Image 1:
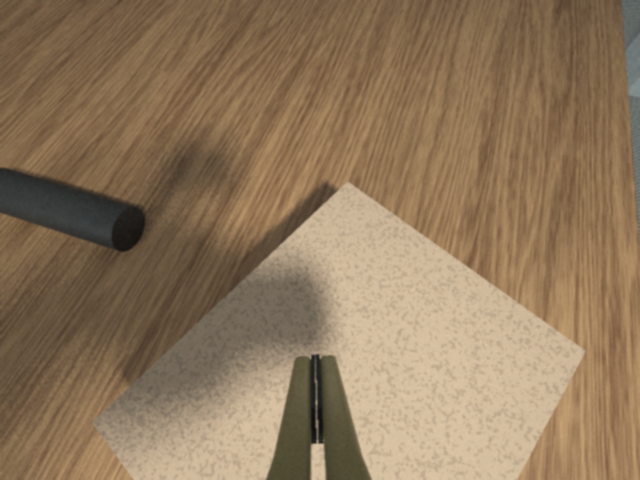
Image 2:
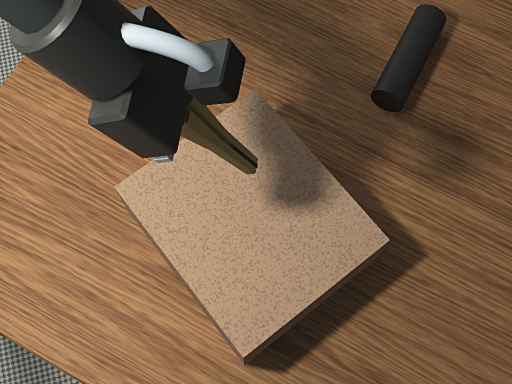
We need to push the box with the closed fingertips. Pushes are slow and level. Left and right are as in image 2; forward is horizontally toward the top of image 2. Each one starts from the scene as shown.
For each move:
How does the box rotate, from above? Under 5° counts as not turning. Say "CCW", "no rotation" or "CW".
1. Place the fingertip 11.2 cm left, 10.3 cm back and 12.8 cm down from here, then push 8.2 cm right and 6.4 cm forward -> no rotation
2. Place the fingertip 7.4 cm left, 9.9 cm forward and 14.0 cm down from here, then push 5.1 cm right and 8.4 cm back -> no rotation
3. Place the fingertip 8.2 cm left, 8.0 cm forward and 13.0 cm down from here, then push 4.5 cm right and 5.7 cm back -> no rotation
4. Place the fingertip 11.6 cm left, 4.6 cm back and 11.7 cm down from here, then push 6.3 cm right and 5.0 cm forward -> CW
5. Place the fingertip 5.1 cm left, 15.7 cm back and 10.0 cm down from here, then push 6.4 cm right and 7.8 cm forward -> CCW
